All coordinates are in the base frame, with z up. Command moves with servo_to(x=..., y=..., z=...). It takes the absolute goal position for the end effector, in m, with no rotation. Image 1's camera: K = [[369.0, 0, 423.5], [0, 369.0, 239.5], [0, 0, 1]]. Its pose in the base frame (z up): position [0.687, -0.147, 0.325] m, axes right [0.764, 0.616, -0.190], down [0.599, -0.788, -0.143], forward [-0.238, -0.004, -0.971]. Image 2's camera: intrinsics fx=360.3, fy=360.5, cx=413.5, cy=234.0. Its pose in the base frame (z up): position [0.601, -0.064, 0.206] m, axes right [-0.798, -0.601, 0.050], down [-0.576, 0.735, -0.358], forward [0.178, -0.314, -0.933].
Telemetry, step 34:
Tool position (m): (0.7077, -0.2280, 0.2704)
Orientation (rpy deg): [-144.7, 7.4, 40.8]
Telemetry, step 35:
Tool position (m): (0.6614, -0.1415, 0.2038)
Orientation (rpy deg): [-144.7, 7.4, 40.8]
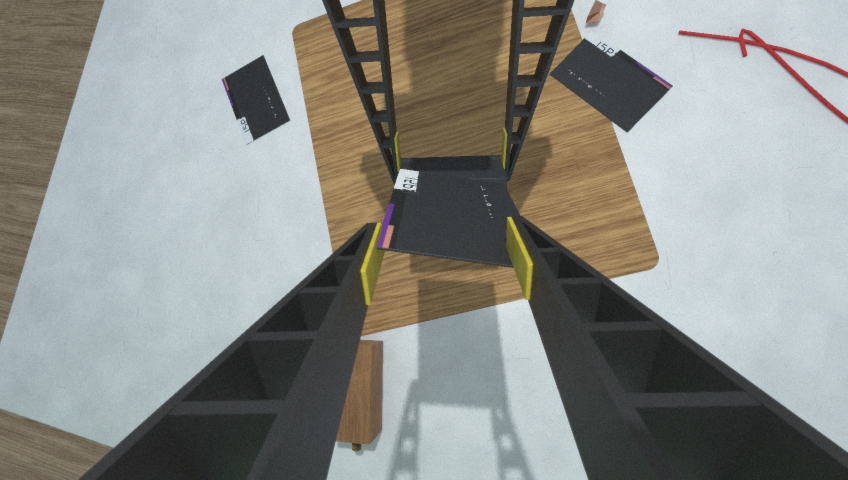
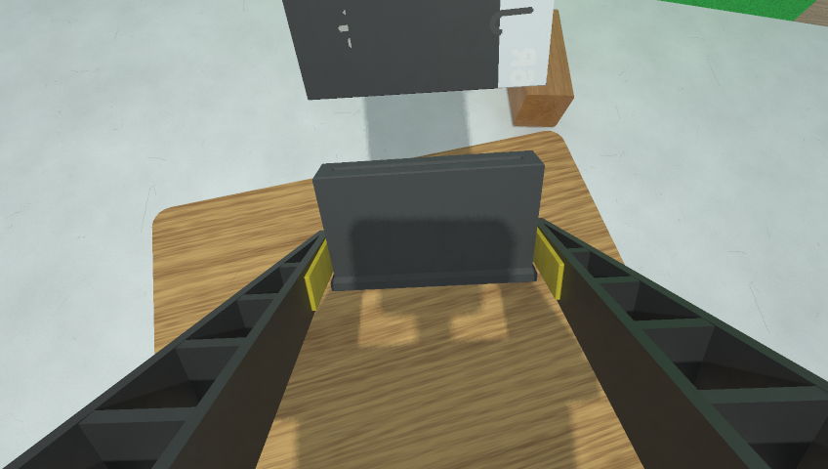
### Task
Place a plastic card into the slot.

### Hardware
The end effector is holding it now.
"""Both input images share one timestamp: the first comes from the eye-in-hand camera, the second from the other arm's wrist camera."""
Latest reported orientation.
[-144.7, 7.4, 40.8]

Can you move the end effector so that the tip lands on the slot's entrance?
servo_to(x=0.6574, y=-0.1427, z=0.1771)
